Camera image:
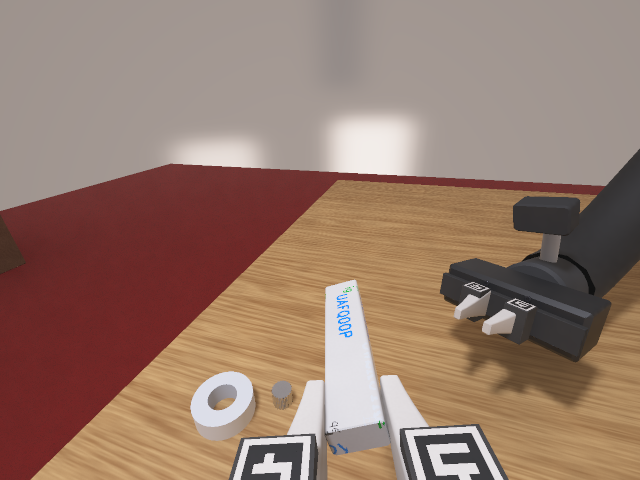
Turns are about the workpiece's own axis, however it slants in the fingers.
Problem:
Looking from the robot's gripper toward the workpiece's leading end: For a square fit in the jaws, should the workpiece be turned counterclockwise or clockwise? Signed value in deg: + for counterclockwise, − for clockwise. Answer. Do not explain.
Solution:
-11
